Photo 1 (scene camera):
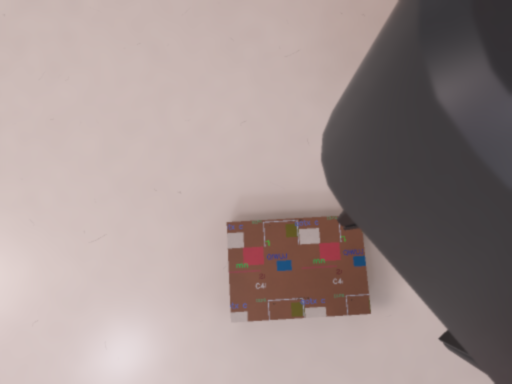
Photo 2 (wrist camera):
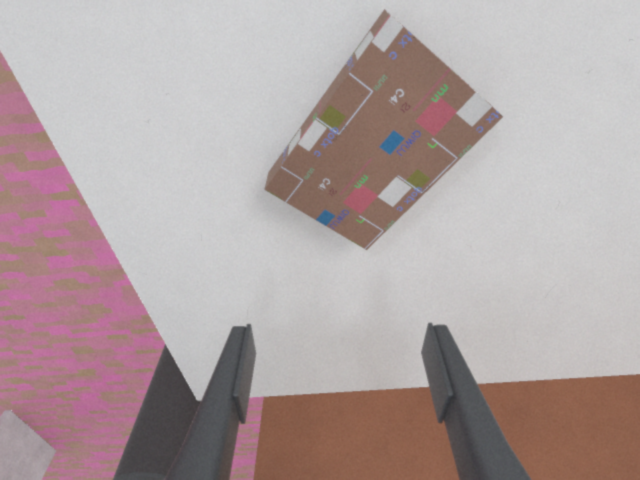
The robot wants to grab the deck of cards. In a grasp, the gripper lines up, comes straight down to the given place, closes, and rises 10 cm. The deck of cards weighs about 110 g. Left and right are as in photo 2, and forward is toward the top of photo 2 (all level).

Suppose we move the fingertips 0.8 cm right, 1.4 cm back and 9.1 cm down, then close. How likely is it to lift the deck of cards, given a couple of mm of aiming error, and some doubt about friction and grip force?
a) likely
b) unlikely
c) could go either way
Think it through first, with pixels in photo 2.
Open fingertips: (292, 226) and (400, 225)
Their height above the table: 1.4 cm
Way in: clear.
The fingers overlap it by 0.5 cm from their tips.
They meet a corner or a slope.
That's too steep for friction to hold.
Answer: b

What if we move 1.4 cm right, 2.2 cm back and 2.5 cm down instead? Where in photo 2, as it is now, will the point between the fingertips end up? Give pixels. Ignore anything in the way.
(365, 324)

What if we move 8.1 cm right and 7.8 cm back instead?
(501, 440)

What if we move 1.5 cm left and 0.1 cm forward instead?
(296, 336)

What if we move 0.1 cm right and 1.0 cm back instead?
(341, 354)

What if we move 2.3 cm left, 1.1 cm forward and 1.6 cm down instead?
(277, 285)

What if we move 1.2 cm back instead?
(337, 357)

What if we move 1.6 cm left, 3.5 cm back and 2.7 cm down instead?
(300, 339)

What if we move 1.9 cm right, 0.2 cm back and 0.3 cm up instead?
(390, 348)
